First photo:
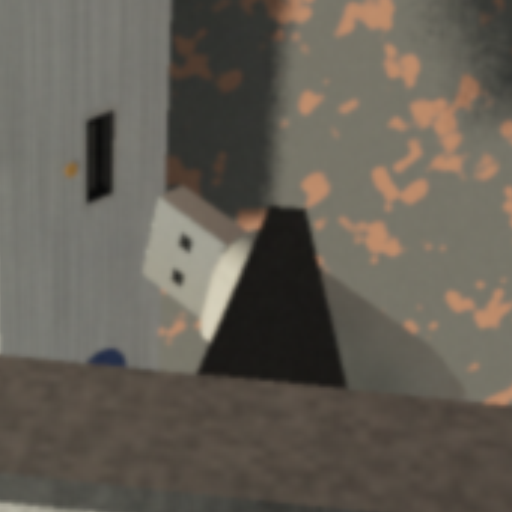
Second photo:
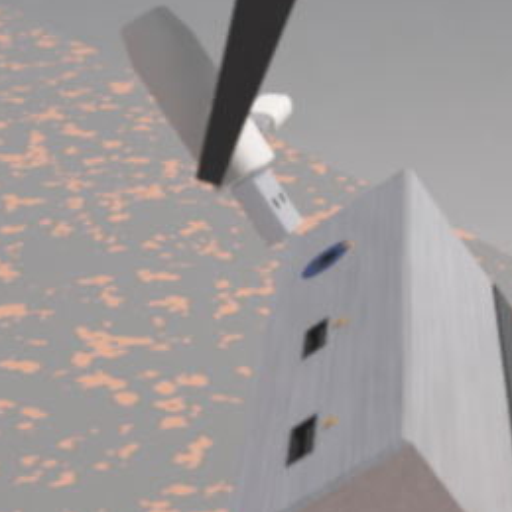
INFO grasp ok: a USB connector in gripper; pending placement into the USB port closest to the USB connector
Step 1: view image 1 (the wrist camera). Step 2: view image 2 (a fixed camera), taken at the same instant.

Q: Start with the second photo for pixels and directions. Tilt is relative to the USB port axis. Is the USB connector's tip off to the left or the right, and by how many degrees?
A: The left, 3.4°
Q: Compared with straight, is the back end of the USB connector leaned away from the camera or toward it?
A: Away from the camera
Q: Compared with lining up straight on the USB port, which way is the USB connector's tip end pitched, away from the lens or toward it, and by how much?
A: Toward the lens, 10.2°
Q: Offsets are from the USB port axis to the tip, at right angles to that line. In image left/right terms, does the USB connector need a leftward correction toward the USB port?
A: Yes
